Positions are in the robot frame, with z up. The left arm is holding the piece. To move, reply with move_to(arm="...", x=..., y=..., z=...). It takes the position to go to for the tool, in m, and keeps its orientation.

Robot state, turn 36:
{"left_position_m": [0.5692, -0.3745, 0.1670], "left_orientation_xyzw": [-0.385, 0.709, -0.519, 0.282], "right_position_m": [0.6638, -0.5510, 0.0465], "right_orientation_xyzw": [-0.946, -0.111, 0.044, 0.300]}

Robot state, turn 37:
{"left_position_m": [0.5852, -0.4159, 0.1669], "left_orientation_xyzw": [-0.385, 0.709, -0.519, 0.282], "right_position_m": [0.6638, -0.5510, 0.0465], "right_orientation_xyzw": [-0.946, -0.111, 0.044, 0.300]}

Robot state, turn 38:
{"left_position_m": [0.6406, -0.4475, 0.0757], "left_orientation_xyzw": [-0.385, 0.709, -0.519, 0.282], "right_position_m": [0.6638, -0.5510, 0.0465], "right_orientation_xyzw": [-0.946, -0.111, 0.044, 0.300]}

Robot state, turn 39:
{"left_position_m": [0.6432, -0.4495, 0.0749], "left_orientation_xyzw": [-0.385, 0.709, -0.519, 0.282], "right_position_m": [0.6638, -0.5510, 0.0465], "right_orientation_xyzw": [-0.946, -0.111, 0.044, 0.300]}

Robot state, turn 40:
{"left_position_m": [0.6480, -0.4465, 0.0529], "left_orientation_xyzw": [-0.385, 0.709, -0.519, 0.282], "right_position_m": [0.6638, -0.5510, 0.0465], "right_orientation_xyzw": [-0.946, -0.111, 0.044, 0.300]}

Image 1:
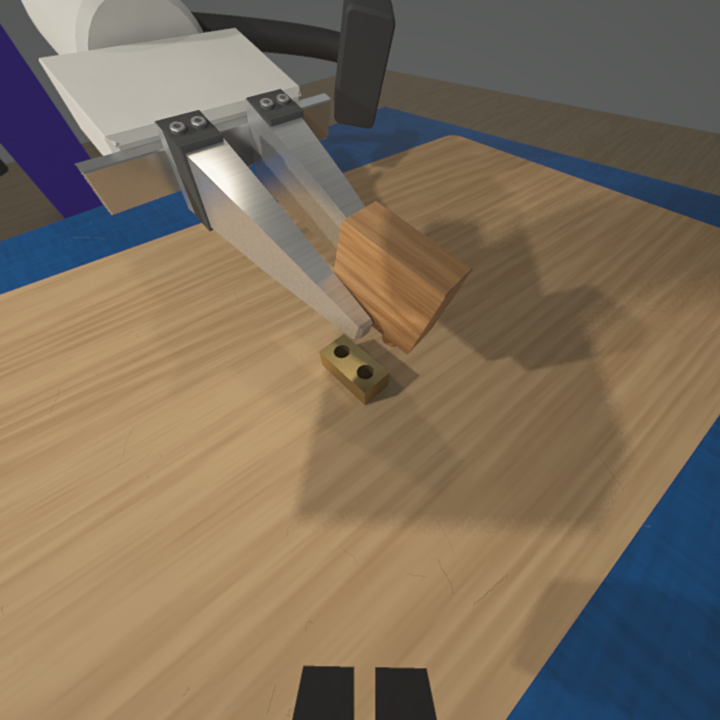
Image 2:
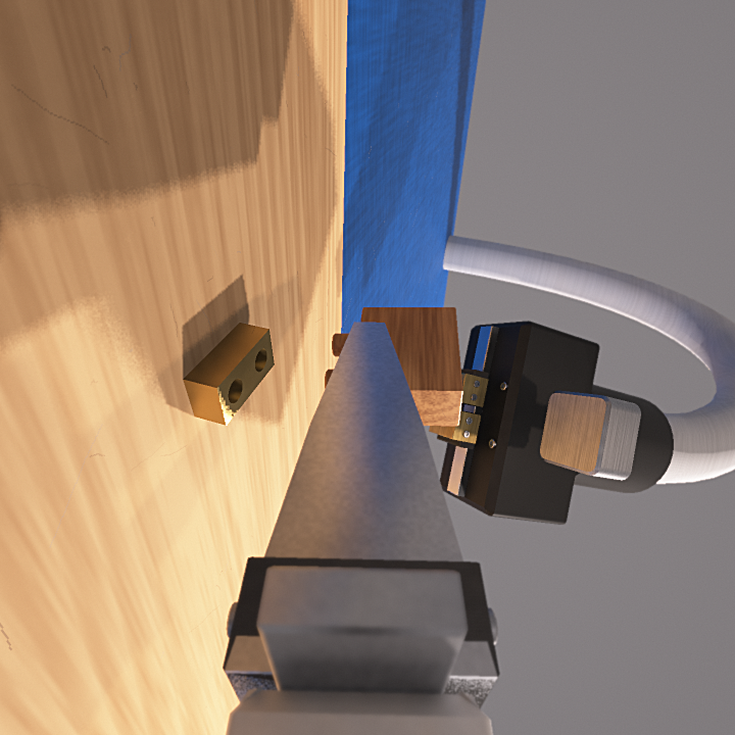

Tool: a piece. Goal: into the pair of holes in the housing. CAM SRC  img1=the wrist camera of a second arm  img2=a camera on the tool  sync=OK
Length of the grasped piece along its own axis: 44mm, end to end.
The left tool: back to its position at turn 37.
move_to(arm="left", x=0.5852, y=-0.4159, z=0.1669)
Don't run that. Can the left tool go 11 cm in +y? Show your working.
Now at [0.6480, -0.4465, 0.0529]
Move by [0.0000, 0.1100, 0.0000]
x: 0.6480 + 0.0000 = 0.6480
y: -0.4465 + 0.1100 = -0.3365
z: 0.0529 + 0.0000 = 0.0529
So: move_to(arm="left", x=0.6480, y=-0.3365, z=0.0529)
